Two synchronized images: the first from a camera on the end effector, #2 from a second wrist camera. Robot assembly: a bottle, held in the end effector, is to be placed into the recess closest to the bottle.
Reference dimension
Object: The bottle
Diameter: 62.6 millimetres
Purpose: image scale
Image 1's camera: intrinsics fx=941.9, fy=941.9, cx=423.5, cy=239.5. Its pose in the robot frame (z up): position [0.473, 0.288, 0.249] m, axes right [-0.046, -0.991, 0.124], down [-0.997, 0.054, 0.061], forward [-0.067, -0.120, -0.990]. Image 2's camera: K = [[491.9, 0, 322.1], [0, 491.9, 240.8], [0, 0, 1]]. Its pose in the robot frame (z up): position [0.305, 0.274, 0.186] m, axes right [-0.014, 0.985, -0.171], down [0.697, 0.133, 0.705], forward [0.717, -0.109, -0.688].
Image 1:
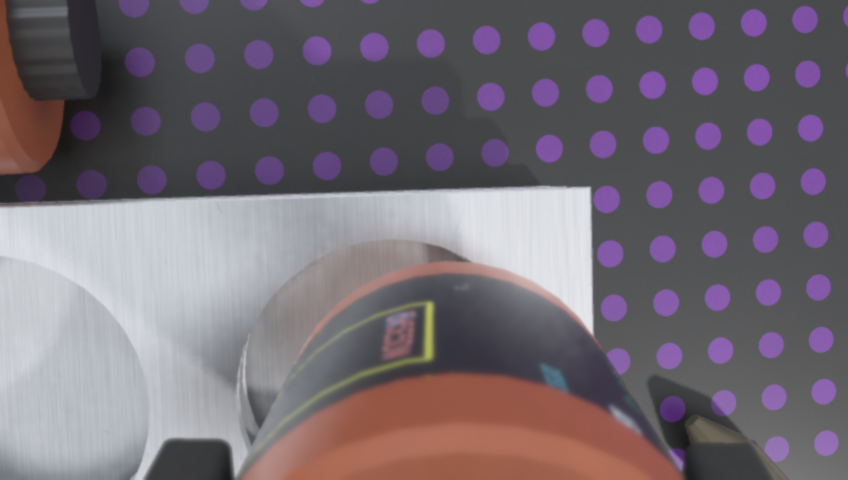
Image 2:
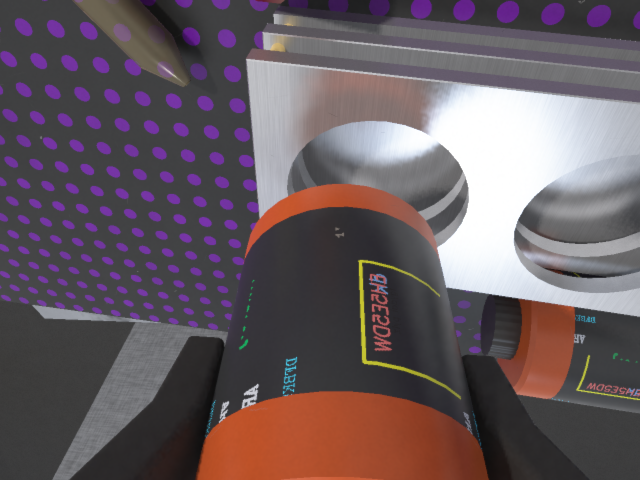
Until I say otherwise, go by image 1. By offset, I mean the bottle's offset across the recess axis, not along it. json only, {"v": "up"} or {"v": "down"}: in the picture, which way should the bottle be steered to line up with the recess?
{"v": "down"}
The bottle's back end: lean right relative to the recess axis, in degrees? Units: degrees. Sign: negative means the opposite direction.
-7.7
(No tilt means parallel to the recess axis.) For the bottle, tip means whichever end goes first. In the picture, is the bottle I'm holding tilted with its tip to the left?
No
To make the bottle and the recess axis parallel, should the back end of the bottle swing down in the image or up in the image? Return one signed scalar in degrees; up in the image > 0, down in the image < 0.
5.6
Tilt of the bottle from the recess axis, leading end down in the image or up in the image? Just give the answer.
Up
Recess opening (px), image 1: (392, 392)
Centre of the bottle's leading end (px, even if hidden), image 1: (450, 422)
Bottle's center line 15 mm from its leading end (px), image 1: (452, 452)
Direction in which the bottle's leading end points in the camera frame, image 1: [0.01, -0.16, 0.99]
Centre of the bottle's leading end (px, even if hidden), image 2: (341, 258)
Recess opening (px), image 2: (375, 200)
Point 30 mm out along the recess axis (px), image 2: (366, 258)
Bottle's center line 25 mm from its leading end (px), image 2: (341, 315)
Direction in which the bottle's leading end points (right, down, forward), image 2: [0.03, -0.65, 0.76]
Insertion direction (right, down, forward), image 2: [0.17, -0.71, 0.69]
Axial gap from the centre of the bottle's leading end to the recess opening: 30.9 mm
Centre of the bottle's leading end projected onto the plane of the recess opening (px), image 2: (353, 198)
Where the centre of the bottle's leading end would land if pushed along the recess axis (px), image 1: (429, 386)
